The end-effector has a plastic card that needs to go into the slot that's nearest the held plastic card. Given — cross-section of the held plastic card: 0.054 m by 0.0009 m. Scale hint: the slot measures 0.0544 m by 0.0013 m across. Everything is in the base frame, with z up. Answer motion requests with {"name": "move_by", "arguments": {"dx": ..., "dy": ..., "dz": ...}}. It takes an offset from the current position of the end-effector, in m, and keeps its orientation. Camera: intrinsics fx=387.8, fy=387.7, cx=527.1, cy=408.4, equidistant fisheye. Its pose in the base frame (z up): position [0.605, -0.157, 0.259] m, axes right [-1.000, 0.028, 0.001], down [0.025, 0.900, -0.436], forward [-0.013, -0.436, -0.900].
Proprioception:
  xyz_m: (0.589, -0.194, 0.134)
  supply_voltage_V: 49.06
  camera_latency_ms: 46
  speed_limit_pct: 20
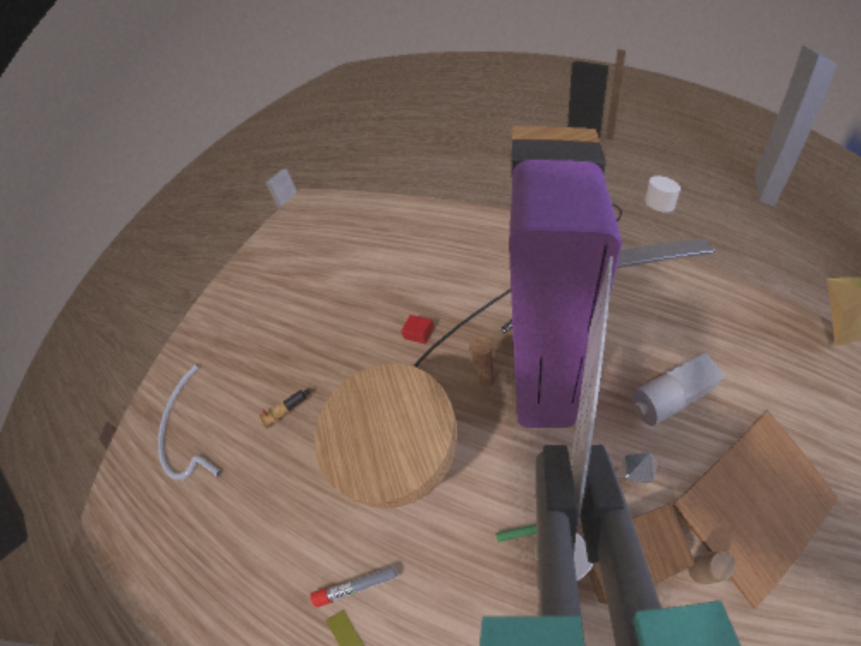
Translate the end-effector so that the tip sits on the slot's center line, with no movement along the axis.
{"name": "move_by", "arguments": {"dx": 0.000, "dy": 0.000, "dz": -0.006}}
